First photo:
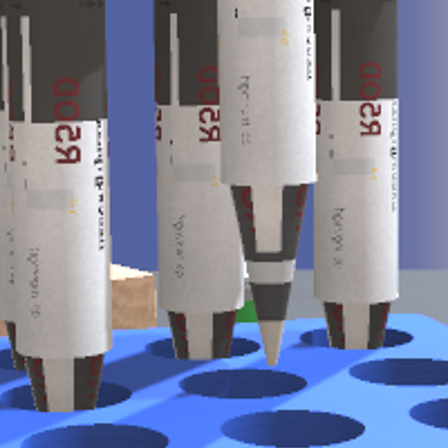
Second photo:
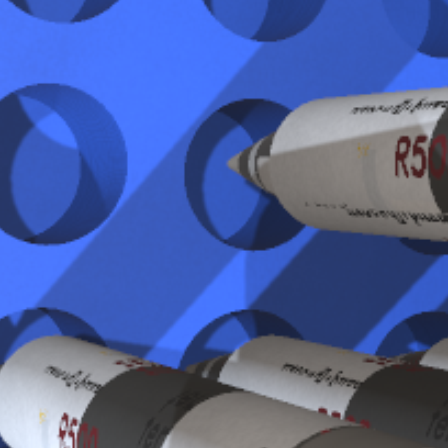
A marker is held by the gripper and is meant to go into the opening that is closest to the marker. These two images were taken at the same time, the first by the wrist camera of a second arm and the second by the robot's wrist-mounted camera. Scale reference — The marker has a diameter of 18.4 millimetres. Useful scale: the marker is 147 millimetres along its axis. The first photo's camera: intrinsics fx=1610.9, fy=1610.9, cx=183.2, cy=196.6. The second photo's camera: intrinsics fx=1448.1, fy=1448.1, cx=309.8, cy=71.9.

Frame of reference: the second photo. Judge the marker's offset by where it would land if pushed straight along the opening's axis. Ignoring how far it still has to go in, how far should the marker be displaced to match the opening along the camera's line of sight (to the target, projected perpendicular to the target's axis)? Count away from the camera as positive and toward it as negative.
+5 mm

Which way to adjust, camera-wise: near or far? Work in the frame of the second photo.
Far.

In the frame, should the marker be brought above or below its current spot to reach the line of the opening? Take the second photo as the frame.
Below

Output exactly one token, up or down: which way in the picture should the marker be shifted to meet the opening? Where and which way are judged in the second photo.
down
